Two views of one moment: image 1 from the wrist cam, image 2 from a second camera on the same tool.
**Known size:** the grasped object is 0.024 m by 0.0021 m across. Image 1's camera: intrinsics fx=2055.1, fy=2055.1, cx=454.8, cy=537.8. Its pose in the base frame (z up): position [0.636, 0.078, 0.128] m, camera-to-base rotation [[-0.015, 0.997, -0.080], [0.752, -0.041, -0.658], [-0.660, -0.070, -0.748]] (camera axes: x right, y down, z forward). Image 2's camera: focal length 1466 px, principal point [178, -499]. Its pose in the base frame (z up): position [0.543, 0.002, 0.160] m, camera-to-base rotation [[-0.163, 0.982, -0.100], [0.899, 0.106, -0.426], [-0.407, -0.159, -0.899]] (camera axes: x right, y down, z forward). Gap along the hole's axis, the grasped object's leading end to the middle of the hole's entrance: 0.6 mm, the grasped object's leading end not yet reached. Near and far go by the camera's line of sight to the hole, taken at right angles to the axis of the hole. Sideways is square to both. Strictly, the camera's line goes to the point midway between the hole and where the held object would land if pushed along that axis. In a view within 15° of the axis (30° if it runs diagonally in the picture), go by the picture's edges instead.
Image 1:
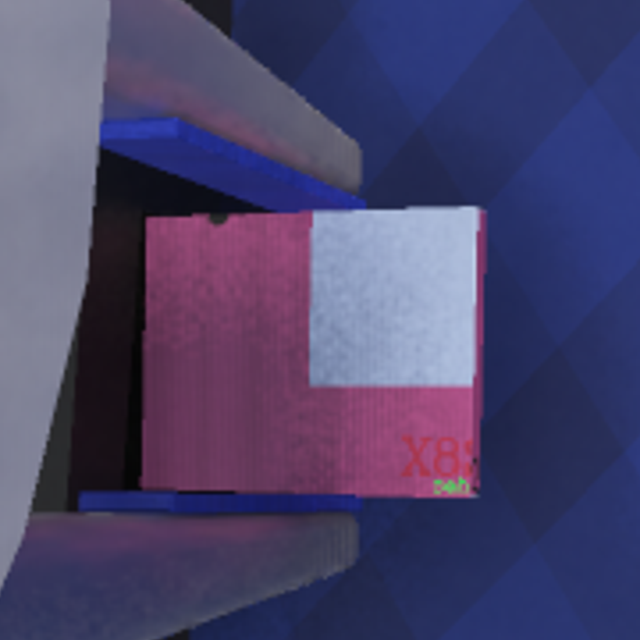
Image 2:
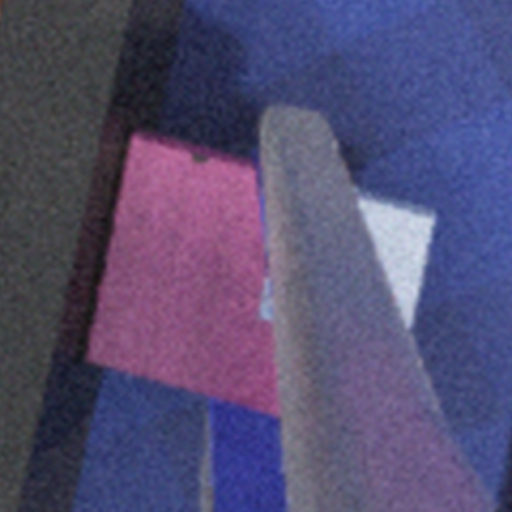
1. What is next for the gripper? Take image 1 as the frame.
Swing the grasped object's tail end 3° toward the top of the picture and 17° toward the viewer, pivoting on its leading end. Turn it 5° clockwise, as seen from its tail end. Then slide it straight in.
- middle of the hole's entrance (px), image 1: [145, 353]
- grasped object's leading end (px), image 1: [148, 354]
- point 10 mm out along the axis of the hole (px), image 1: [220, 348]
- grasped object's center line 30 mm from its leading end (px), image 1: [456, 353]
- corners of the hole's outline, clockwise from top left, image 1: [141, 211], [167, 217], [148, 493], [122, 490]
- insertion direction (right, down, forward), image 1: [-0.75, -0.02, 0.66]
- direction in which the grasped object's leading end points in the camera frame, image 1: [-0.91, -0.04, 0.41]
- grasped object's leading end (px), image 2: [110, 243]
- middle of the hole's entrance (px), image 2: [106, 240]
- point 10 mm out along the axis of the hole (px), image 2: [189, 277]
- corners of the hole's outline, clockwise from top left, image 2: [126, 125], [138, 119], [86, 353], [73, 364]
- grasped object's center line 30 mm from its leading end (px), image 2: [390, 322]
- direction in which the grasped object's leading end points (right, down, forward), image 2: [-0.97, -0.20, 0.14]
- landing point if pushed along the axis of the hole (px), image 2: [105, 241]
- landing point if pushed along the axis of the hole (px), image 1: [144, 354]
